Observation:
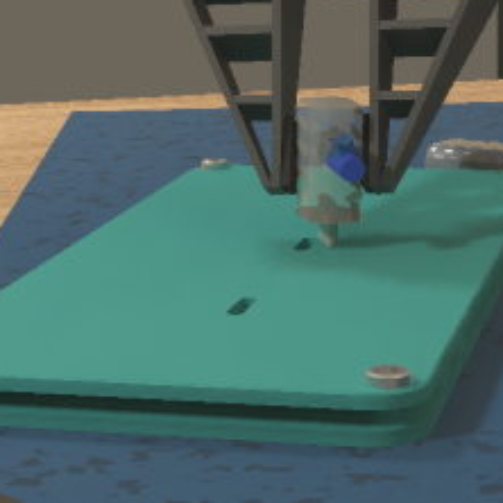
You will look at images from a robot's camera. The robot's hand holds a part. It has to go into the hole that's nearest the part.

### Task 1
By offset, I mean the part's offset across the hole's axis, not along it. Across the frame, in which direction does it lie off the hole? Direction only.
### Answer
right
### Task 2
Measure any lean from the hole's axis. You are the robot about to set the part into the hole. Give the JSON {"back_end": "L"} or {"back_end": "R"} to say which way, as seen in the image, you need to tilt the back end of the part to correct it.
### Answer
{"back_end": "L"}
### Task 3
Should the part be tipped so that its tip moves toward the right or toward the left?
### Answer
Its tip should move toward the right.
